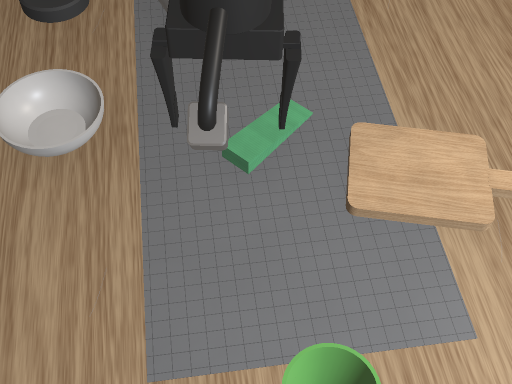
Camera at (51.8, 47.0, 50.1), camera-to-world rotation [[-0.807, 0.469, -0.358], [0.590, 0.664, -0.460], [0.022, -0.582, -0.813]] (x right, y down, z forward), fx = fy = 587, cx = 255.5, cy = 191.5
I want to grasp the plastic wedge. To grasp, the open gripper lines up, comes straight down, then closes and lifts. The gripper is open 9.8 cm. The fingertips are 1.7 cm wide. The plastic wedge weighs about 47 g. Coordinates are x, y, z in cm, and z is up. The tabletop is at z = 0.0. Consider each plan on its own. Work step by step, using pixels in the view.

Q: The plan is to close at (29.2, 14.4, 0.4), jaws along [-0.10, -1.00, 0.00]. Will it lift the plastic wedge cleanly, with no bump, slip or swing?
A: Open fingertips: (215, 131) and (260, 193)
Their height above the table: 0.4 cm
Way in: clear.
The fingers overlap it by 1.6 cm from their tips.
Width at the pads: 4.1 cm
Once gripped, the pads press on it about 10° from head-on.
Weight: about 47 g
Center of mass: (260, 137), 3.9 cm horizontally from the middle of where it's gripped
The pads can hold that.
Answer: Yes

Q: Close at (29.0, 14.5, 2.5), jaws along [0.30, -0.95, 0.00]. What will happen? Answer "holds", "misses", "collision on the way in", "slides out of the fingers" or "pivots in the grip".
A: Open fingertips: (203, 126) and (277, 170)
Their height above the table: 2.5 cm
Way in: clear.
Between the pads: nothing. They close 0.5 cm short of it.
Answer: misses
